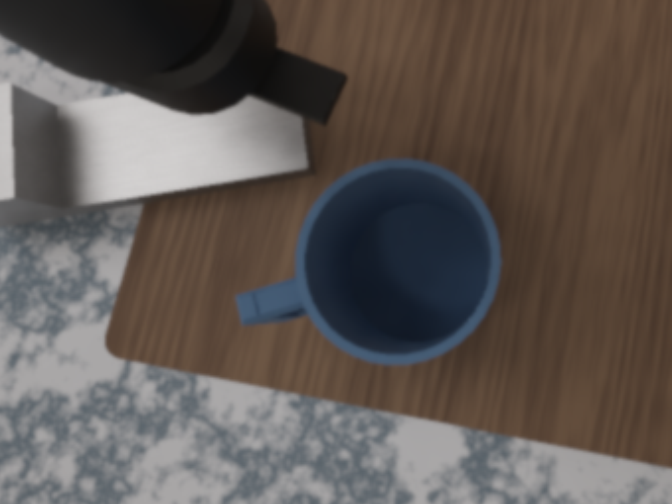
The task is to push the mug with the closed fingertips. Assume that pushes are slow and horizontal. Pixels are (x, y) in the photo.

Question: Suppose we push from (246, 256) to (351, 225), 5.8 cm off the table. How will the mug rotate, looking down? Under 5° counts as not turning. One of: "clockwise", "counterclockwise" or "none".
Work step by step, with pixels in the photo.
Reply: In the photo, it goes mostly right.
The center of mass is at (398, 270). Projected to the push's height, it's at (392, 268).
The push's line passes above the center of mass.
Pushing right, above the center of mass, turns it clockwise.
Answer: clockwise
